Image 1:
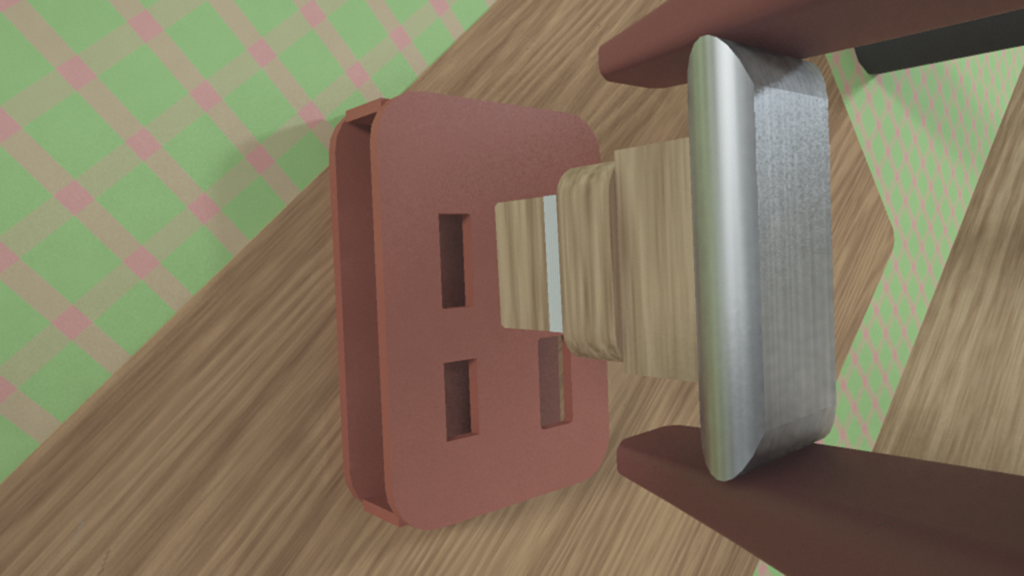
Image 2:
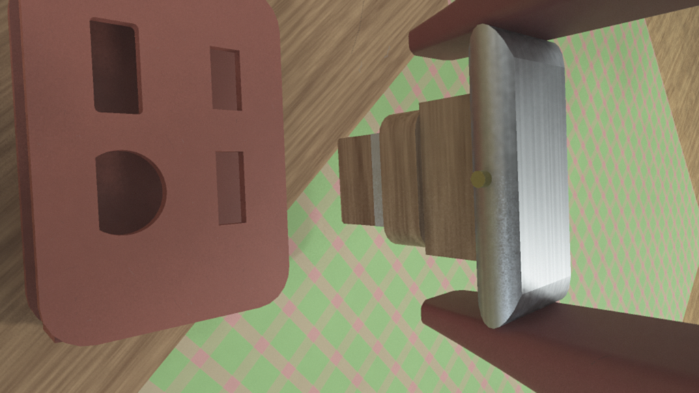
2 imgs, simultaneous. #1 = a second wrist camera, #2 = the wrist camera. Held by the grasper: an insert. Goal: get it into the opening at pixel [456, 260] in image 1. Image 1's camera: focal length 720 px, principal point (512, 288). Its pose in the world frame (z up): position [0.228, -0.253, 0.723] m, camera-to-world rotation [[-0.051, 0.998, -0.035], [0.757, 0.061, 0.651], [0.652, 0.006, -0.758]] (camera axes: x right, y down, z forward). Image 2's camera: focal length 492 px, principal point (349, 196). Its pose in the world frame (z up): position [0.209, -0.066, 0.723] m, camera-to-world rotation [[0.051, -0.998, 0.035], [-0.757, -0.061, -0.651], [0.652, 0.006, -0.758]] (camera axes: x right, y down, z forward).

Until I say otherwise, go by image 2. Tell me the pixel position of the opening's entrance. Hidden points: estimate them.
(231, 187)
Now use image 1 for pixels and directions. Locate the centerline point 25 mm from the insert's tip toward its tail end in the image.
(611, 261)
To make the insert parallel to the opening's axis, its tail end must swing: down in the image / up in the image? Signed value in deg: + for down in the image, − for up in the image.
0.0
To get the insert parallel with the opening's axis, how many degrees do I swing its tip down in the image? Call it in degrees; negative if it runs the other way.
0.0
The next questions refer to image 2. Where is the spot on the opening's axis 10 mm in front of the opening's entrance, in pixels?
(246, 187)
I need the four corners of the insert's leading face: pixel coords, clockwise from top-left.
(337, 140), (362, 140), (365, 217), (341, 221)
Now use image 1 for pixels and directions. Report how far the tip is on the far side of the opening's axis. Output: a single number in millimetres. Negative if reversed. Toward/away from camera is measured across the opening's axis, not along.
-16.6
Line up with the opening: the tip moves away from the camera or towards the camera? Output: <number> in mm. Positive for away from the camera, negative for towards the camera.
16.6
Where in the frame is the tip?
(516, 264)
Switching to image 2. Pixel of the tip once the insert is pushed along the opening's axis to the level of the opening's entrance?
(273, 182)
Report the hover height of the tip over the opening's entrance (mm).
42.4
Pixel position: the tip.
(352, 180)
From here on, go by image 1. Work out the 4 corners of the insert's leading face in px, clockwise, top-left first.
(494, 206), (530, 206), (536, 319), (501, 324)
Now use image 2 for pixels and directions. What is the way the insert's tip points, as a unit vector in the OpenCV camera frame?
[-0.65, -0.01, 0.76]
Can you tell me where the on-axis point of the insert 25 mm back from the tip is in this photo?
(417, 178)
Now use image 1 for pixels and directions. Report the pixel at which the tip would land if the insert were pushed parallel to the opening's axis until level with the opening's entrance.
(401, 267)
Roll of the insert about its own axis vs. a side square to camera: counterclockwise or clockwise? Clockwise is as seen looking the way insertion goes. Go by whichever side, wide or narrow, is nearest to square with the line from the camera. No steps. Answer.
Counterclockwise
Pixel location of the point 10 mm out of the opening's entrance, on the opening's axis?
(480, 259)
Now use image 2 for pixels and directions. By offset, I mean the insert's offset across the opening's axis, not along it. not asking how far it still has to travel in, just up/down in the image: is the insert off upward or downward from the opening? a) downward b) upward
b
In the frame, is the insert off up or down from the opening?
up
